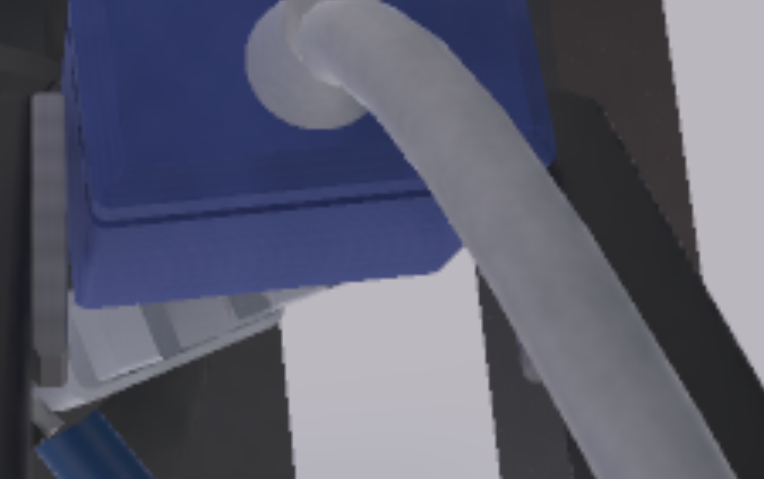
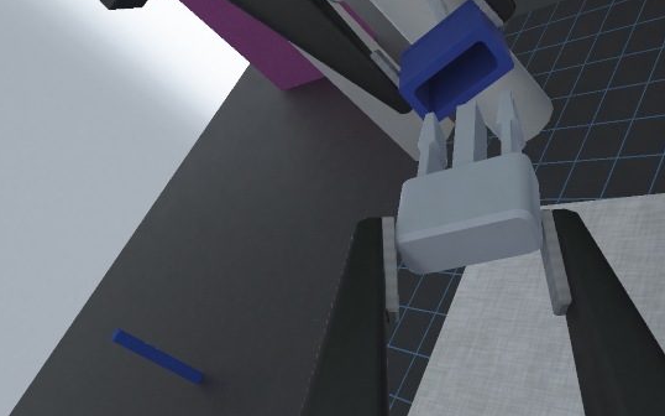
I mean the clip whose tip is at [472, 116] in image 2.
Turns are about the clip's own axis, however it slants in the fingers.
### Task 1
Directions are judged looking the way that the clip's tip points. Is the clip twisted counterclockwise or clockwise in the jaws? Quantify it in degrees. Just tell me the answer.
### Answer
counterclockwise, 22°
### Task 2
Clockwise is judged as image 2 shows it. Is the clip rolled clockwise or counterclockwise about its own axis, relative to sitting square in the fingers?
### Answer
counterclockwise
